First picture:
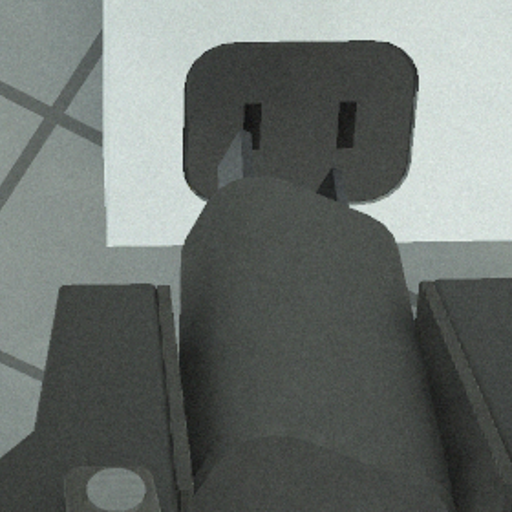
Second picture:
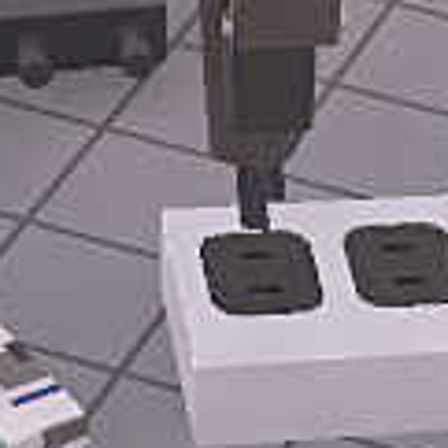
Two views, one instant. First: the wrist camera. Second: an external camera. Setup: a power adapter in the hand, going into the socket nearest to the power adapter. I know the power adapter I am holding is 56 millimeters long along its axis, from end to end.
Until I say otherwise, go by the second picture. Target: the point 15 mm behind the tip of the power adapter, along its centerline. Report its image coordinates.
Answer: [259, 152]

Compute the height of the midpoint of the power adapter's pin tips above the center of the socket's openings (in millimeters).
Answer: 12 mm

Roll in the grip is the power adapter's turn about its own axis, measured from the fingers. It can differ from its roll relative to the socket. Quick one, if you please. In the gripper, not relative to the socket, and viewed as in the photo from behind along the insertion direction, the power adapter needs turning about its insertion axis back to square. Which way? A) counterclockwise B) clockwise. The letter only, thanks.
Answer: A

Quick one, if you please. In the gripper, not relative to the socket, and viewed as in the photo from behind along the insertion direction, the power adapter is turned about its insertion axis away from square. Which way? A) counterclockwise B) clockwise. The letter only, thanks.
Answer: B

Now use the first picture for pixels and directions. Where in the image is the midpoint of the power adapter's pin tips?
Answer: [279, 167]

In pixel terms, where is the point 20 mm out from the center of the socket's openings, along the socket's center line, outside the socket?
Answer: [326, 206]

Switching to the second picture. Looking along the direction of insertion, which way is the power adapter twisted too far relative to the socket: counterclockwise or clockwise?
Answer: clockwise

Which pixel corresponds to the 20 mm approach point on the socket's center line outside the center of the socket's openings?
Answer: [263, 195]

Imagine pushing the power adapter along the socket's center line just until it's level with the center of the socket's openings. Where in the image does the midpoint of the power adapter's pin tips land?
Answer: [261, 260]

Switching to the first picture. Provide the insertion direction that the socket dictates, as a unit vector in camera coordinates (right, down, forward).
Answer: [-0.02, -0.38, 0.92]

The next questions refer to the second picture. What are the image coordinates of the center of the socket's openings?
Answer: [261, 272]

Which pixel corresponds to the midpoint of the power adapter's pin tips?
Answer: [262, 213]

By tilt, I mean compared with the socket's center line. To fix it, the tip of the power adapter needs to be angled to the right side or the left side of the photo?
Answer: It needs to be angled to the left side.

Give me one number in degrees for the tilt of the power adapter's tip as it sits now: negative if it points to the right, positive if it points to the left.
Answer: -4°

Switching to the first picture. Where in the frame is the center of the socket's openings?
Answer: [299, 125]

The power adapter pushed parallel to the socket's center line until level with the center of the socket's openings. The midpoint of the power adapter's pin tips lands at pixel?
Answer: [266, 121]

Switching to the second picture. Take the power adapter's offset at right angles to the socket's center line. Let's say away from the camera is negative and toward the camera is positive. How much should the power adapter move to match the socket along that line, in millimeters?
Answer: +5 mm

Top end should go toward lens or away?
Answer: toward

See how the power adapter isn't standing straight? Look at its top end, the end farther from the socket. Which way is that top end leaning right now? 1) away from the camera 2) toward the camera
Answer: 1

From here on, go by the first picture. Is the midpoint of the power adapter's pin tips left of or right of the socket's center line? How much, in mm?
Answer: Left, 4 mm

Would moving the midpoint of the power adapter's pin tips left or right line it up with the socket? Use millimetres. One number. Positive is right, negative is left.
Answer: 4

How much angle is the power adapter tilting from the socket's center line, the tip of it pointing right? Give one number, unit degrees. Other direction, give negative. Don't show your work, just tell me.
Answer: 6

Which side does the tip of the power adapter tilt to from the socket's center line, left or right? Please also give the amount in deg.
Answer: Right, 6°
